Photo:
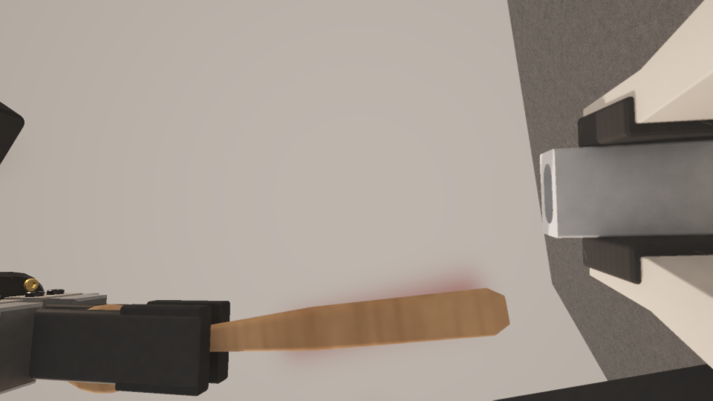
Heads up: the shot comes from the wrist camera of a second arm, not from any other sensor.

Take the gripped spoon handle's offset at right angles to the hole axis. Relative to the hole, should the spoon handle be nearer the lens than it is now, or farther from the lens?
Nearer
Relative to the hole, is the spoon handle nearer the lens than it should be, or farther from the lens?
Farther
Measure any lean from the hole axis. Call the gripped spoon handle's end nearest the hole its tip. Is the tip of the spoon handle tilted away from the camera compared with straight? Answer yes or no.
no
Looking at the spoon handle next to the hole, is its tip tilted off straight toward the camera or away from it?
Its tip is tilted off toward the camera.
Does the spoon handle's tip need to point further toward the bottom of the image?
Yes
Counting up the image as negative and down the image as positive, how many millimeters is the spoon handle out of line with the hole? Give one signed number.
+27.2 mm
